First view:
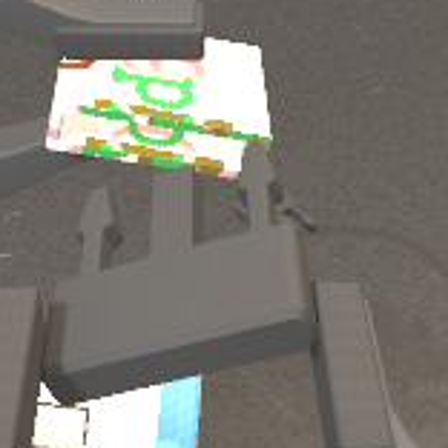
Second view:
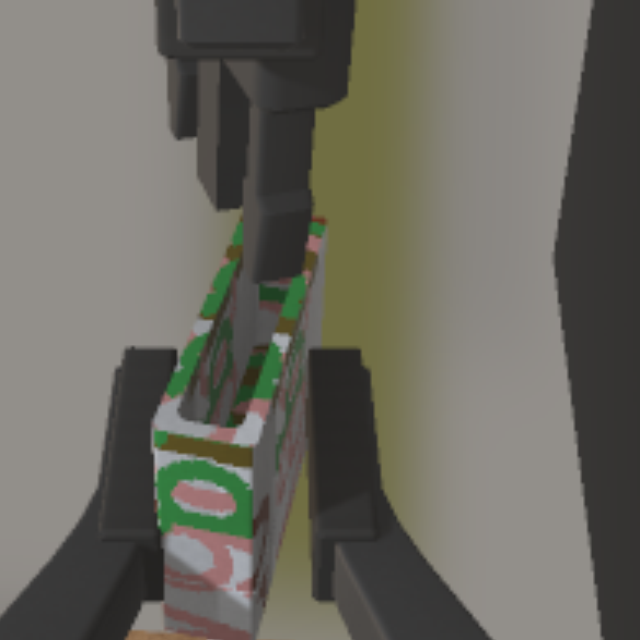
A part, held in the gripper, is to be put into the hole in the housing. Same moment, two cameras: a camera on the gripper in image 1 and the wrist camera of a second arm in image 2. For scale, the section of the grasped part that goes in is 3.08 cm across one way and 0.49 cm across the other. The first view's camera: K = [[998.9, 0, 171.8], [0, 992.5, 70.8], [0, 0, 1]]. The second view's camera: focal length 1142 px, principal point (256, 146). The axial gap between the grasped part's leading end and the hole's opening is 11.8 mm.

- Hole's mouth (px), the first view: (158, 142)
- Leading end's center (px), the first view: (179, 178)
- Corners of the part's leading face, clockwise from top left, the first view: (87, 190), (261, 141), (272, 165), (100, 212)
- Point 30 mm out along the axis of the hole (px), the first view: (154, 273)
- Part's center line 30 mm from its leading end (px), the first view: (176, 333)
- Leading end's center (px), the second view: (230, 193)
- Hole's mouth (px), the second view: (249, 310)
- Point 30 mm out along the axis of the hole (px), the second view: (251, 41)
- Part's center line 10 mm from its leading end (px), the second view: (233, 104)
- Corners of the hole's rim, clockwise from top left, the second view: (256, 216), (310, 224), (241, 430), (173, 418)
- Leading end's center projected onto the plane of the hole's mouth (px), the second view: (230, 289)
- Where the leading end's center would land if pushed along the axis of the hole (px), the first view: (179, 132)
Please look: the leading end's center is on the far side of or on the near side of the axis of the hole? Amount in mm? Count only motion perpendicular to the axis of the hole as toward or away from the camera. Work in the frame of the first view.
Near side, 2.2 mm
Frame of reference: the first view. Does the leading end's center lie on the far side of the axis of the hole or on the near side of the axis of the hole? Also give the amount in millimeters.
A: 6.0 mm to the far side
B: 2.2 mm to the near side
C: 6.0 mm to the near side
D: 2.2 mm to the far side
B
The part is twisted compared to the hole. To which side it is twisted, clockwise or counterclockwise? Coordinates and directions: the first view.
Counterclockwise
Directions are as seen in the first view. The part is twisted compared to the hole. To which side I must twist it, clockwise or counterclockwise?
Clockwise
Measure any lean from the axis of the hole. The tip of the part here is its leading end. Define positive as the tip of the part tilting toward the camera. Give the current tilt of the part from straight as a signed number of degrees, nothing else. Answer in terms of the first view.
2
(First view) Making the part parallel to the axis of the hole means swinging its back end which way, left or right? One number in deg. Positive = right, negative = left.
1
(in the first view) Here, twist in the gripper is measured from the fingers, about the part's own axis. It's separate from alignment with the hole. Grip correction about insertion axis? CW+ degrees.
+19°
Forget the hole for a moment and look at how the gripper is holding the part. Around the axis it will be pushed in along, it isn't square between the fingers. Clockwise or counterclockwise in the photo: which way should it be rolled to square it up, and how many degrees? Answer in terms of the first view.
clockwise, 19 degrees
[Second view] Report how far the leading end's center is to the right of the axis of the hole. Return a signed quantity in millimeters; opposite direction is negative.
-2.0
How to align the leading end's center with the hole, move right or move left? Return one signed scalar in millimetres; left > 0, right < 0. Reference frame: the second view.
-2.0
